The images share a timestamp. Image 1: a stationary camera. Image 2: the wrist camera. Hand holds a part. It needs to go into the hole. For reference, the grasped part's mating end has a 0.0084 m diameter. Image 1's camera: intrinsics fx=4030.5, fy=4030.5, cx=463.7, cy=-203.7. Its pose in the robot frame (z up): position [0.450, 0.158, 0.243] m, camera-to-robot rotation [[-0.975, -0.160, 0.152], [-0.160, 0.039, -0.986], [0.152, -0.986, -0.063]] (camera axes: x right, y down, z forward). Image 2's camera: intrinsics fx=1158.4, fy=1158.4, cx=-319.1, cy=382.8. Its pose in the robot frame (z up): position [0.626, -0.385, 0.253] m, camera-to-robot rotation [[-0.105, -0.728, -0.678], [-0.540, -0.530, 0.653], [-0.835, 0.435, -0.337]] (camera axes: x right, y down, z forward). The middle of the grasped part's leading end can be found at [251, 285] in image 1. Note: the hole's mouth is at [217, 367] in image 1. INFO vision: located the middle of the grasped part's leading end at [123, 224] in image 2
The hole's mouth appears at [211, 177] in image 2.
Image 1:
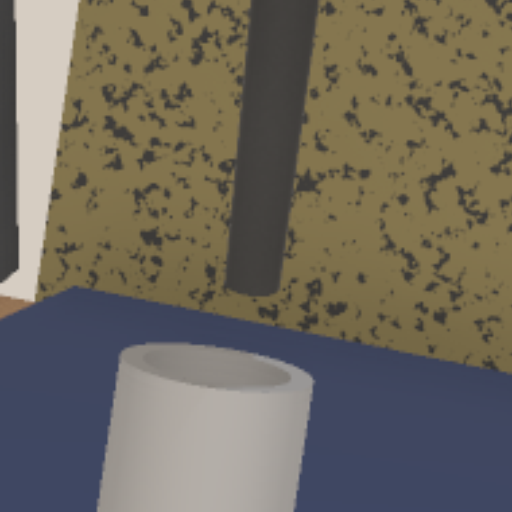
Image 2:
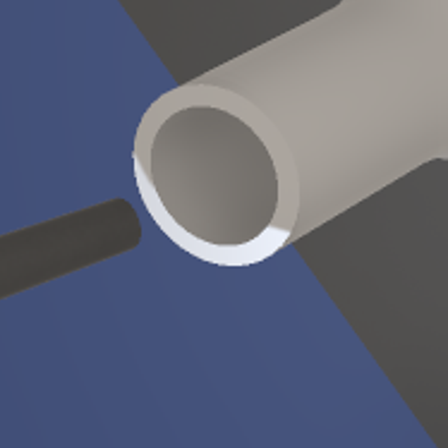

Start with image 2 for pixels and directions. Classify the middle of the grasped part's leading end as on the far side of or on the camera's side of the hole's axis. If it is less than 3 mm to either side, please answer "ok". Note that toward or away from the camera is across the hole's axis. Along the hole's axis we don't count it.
Far side

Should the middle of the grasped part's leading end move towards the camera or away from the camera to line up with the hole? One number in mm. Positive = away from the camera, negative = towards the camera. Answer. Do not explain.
-4.5

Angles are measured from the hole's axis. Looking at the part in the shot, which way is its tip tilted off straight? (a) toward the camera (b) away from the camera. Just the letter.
a

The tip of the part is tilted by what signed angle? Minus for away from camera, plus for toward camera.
+7°

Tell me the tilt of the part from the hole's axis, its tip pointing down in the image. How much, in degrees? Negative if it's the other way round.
8

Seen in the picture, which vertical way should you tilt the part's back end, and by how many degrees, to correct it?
Down, 8°
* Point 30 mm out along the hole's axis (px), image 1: [254, 123]
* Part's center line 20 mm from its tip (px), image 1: [270, 128]
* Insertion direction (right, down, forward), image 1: [-0.15, 0.99, 0.06]
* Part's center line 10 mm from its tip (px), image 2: [53, 248]
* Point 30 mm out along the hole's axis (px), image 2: [31, 276]
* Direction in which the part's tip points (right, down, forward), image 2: [0.92, -0.33, 0.20]
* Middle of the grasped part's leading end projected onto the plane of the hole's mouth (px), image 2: [185, 189]
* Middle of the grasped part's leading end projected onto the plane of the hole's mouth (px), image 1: [238, 377]

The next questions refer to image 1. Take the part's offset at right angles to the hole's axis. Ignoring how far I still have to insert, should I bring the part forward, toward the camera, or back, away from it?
I should bring it back.

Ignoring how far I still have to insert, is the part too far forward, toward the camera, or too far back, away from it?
It's too far forward.

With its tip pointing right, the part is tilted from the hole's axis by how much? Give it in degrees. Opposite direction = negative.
2

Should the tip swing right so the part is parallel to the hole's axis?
No

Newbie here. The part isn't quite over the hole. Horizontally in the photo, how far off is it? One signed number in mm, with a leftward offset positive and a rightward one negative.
-2.6 mm
